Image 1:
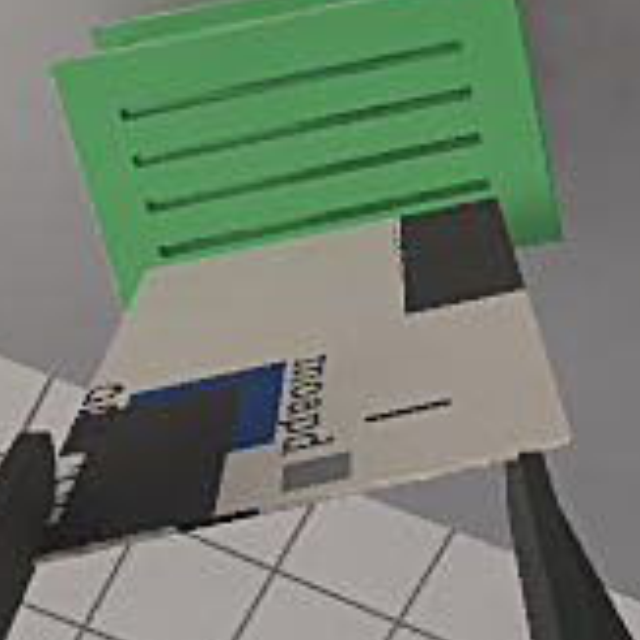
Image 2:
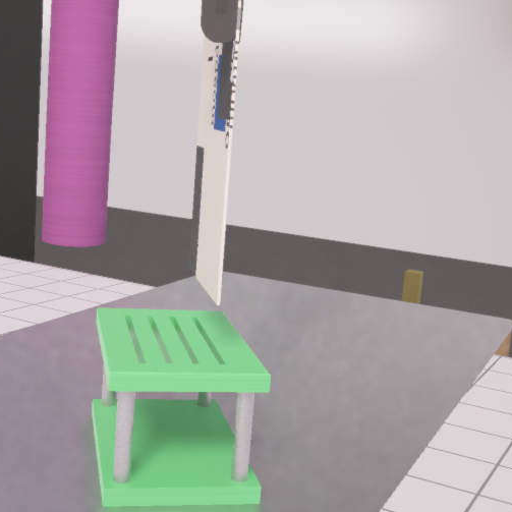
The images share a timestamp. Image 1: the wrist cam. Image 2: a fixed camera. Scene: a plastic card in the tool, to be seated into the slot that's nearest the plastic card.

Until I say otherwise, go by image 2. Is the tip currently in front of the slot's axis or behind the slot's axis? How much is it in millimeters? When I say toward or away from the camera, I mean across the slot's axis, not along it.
Behind, 0.3 mm
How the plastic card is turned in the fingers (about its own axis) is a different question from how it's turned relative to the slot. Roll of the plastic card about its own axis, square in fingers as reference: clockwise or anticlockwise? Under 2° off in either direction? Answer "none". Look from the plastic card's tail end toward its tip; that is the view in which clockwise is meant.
Anticlockwise
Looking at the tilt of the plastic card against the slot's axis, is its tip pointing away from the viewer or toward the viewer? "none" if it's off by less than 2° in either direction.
none
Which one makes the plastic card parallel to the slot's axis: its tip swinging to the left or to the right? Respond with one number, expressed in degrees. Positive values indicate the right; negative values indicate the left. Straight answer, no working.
0
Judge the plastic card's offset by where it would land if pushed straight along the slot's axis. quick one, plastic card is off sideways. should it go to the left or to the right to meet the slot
to the right
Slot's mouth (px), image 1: [326, 217]
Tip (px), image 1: [323, 234]
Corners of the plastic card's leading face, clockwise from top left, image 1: [155, 267], [488, 197], [489, 203], [157, 272]
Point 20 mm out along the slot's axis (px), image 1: [322, 255]
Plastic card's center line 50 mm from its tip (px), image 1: [309, 359]
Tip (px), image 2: [202, 285]
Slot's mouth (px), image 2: [206, 338]
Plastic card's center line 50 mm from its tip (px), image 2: [213, 128]
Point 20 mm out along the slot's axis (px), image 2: [211, 278]
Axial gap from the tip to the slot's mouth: 17.4 mm
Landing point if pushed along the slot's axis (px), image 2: [199, 337]
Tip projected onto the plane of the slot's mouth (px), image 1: [327, 203]
